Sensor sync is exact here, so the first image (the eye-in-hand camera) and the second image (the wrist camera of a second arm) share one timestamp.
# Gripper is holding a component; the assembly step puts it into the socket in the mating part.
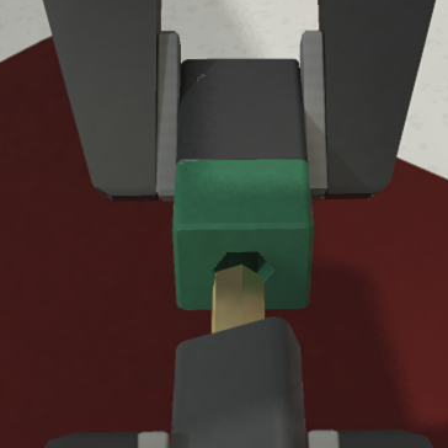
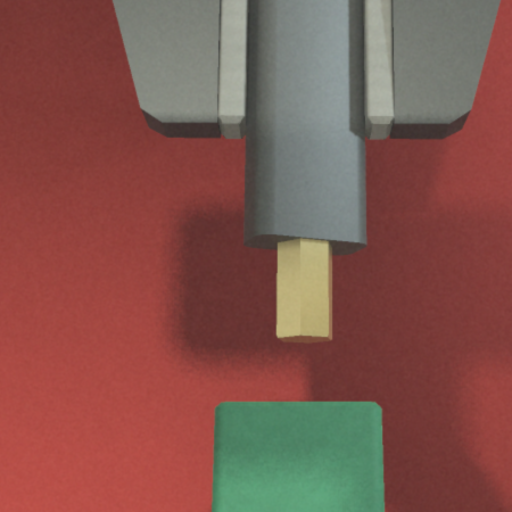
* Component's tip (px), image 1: (237, 283)
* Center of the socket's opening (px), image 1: (243, 270)
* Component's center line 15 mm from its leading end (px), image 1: (238, 428)
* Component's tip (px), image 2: (304, 339)
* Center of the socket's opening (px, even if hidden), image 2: (298, 414)
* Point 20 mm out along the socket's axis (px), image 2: (298, 180)
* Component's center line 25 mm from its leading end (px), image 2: (305, 40)
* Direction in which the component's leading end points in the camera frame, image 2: [-0.01, 0.97, -0.26]
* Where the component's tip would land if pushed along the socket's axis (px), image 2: (305, 404)
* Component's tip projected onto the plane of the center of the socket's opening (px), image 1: (237, 239)
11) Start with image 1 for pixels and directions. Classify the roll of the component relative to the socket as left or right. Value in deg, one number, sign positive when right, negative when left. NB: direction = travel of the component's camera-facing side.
-21
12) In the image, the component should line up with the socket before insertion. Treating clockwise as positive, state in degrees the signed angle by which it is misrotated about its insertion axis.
-21°
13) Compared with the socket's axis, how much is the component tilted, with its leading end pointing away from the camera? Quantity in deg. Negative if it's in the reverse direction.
6
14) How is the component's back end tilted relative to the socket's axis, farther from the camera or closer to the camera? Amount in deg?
Closer, 6°
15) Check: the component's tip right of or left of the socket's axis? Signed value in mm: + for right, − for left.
-0.5
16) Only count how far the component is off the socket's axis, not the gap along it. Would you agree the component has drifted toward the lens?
Yes
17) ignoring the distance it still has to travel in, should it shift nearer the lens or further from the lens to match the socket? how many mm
further from the lens, 4.1 mm
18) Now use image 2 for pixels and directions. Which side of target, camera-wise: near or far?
Near.
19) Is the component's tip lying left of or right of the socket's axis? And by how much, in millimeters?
Right, 0.5 mm
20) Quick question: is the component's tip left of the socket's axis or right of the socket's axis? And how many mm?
Right, 0.5 mm
